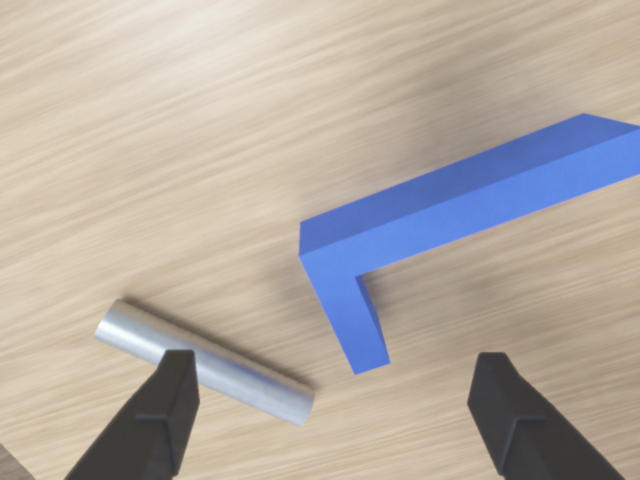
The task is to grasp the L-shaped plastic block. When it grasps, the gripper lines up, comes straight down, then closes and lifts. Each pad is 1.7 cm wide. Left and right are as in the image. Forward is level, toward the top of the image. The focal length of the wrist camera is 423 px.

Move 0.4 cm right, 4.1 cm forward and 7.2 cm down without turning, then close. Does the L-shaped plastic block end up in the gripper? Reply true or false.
false

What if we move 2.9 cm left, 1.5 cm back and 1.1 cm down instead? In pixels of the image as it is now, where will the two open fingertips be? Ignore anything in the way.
(119, 391) and (364, 392)
